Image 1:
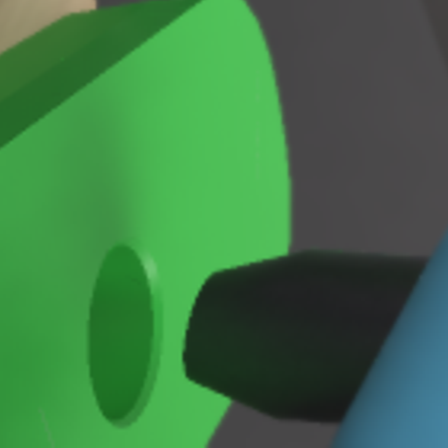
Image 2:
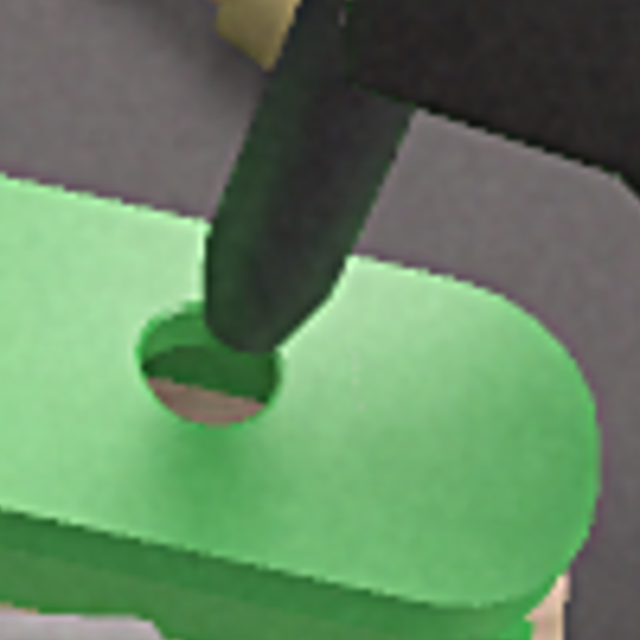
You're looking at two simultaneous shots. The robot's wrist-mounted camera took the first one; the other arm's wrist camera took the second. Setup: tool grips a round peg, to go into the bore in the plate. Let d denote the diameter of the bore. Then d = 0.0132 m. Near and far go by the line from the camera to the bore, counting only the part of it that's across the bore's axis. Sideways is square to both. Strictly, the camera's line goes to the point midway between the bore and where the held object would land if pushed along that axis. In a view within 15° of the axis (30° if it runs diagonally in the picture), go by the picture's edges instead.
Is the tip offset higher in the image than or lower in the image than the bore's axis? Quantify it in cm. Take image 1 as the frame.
0.08 cm lower
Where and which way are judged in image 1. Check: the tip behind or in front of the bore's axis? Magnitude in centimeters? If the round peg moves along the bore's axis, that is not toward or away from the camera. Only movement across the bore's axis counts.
0.15 cm in front
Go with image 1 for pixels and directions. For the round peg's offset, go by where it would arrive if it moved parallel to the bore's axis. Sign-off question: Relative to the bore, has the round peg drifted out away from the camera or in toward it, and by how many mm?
In toward the camera, 1.5 mm
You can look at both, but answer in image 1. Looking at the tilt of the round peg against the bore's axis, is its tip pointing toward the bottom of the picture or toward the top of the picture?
up
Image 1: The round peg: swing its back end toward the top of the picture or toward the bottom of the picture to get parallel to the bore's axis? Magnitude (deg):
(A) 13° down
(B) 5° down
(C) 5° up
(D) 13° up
D
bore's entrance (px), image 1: (127, 329)
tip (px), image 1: (205, 325)
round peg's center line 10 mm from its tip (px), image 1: (327, 334)
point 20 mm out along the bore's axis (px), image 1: (372, 284)
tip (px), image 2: (243, 322)
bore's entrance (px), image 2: (210, 362)
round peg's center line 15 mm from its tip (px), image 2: (297, 199)
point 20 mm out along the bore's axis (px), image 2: (255, 229)
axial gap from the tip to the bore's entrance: 0.69 cm
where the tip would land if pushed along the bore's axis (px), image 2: (228, 366)
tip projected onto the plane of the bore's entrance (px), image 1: (119, 341)
